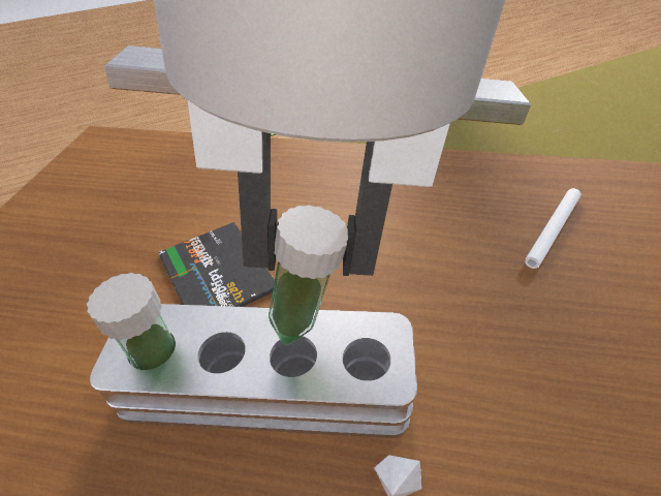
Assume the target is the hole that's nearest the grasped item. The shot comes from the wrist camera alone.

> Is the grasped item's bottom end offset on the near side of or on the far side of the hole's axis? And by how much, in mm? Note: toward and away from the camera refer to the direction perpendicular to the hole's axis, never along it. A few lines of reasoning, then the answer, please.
Bottom at (286, 340), hole at (293, 355)
Gap along the axis ≈ 3.5 mm
Pushed straight in, it lands at (287, 344)
Its miss has a component of 11.6 px to the far side
Scale that way ≈ 2.0 px/mm
Offset = 11.6 / 2.0 = 5.8 mm
=> 5.8 mm to the far side
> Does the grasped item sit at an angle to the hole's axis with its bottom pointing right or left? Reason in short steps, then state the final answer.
Bottom at (286, 340)
50 mm back along its center line: (306, 261)
If it were straight, that would be at (271, 260)
The difference has a component of 33.8 px right
At about 2.87 px/mm, that's 33.8 / 2.87 = 11.8 mm
Its tail end leans asin(11.8 / 50) = 14° that way, so its bottom points left
=> Left
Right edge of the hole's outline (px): (316, 350)
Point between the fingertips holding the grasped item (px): (309, 265)
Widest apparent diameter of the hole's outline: 48 px
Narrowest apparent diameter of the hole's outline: 42 px
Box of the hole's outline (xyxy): [269, 334, 317, 377]
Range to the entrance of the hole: 19.1 cm
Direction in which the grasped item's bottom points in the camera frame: [-0.21, 0.70, 0.68]
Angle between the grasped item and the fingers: 8 degrees
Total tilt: 14 degrees
